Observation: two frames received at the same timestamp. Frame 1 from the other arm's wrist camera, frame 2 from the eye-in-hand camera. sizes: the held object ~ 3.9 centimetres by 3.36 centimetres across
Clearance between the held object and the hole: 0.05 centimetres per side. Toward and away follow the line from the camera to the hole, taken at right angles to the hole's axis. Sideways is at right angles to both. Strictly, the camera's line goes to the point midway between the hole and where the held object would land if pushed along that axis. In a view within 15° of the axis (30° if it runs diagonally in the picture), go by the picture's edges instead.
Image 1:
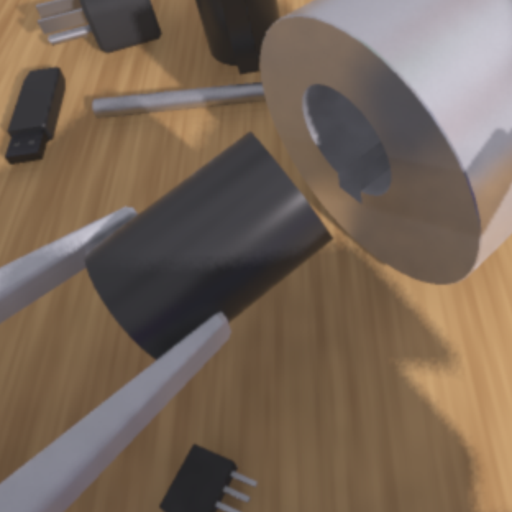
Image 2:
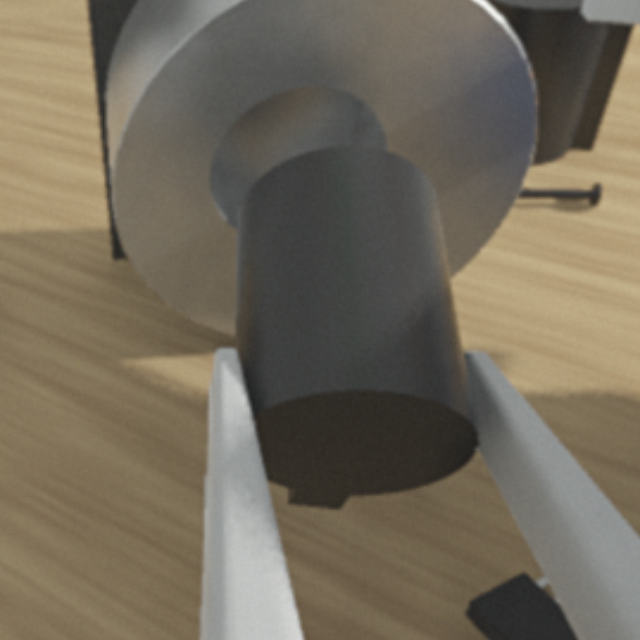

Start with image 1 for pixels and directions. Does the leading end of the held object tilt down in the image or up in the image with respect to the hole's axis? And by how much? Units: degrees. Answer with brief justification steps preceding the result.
Leading end at x=291, y=185
30 mm back along its center line: x=191, y=263
If it were straight, that would be at x=188, y=259
The difference has a component of 4.7 px down in the image
At about 4.32 px/mm, that's 4.7 / 4.32 = 1.1 mm
Its rear end leans asin(1.1 / 30) = 2° that way, so its leading end points up in the image
=> 2 degrees up

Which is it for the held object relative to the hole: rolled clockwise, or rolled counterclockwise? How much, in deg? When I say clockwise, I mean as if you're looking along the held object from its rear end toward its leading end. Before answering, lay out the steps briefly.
Across its leading end, its midline runs from x=256, y=142 to x=330, y=233
Matched to the hole, that would run from x=259, y=146 to x=328, y=229
So it's rolled about 7° clockwise
=> 7 degrees clockwise

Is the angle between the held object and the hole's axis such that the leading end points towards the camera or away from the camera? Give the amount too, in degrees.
17 degrees towards

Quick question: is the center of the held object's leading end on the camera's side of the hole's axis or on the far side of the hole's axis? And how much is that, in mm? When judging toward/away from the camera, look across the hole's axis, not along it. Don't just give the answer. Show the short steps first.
Image 1: leading end at x=291, y=185, hole at x=344, y=141
Image 2: leading end at x=333, y=218, hole at x=297, y=170
Let g be the gap along the axis, d the offset away from image 1's camera, and s the offset downward in image 1
s ≈ 1.2 mm
In image 1 it looks 17.0 mm out along the axis: 0.9 g + 0.43 d = 17.0
In image 2 it looks 2.4 mm across the axis (right is positive): -0.87 d + 0.49 s = 2.4
Solving: g = 19.9 mm, d = -2.1 mm
=> 2.1 mm to the camera's side
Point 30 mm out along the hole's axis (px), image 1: x=254, y=206
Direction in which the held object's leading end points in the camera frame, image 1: [0.78, -0.60, 0.18]
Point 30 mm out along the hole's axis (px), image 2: x=334, y=255
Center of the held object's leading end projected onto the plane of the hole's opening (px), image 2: x=309, y=165
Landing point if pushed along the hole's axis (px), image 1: x=350, y=143

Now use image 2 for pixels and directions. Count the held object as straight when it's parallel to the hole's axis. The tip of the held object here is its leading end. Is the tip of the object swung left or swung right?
It's swung right.

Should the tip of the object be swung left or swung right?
It should be swung left.
